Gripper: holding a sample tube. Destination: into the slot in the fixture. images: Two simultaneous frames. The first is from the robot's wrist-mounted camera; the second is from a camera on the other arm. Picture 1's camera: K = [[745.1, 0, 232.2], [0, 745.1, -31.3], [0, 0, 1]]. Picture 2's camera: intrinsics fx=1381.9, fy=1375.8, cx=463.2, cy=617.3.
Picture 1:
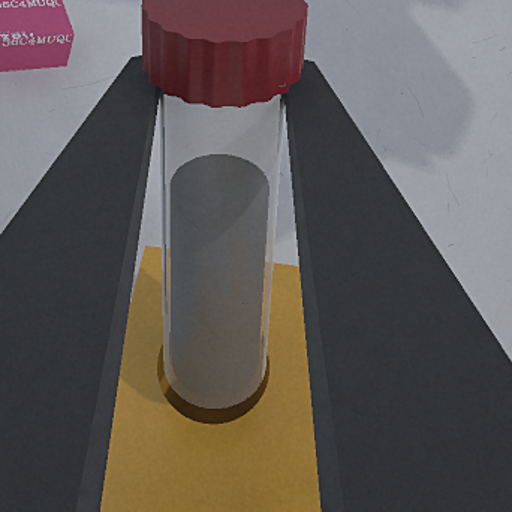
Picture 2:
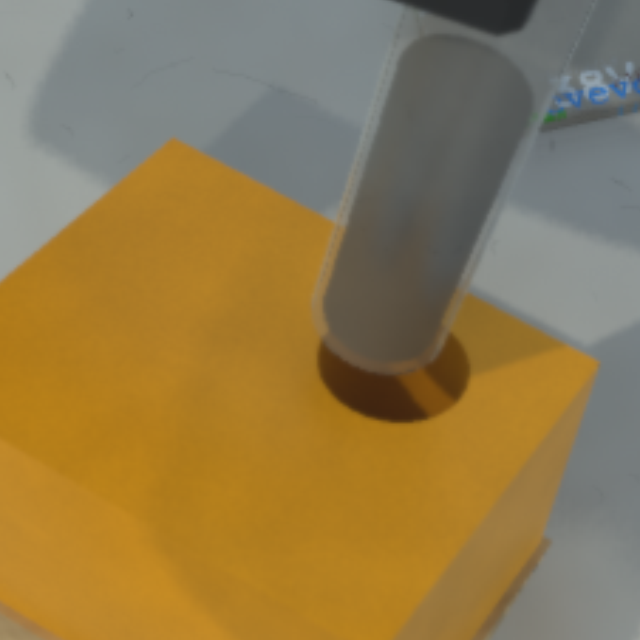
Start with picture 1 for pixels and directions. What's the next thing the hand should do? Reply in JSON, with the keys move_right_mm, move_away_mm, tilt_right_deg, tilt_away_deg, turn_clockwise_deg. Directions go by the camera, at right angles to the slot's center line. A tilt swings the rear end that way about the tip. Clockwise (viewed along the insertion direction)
{"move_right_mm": -0.3, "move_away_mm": 3.3, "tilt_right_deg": 1, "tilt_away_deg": -9, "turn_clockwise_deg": 0}
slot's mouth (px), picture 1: (213, 364)
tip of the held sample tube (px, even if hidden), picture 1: (214, 363)
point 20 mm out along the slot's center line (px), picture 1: (215, 307)
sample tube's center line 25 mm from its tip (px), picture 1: (217, 266)
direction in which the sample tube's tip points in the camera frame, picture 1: [-0.03, 0.91, 0.42]
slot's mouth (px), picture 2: (394, 363)
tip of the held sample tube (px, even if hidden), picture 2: (377, 323)
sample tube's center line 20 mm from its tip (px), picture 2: (414, 224)
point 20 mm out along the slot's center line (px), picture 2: (409, 261)
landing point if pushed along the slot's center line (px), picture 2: (372, 355)
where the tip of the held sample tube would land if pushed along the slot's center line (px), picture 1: (214, 381)
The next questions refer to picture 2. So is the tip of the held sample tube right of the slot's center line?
no
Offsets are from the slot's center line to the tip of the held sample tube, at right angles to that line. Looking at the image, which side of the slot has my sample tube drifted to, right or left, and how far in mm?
Left, 3.2 mm
